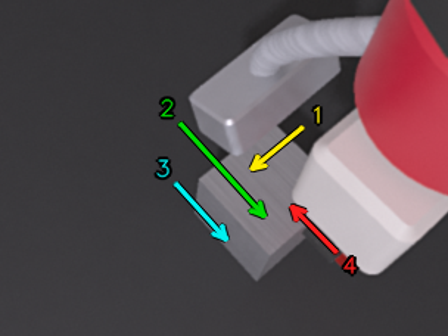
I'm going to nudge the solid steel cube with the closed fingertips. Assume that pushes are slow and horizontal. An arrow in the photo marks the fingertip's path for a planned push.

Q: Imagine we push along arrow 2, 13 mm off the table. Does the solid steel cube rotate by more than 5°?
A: No
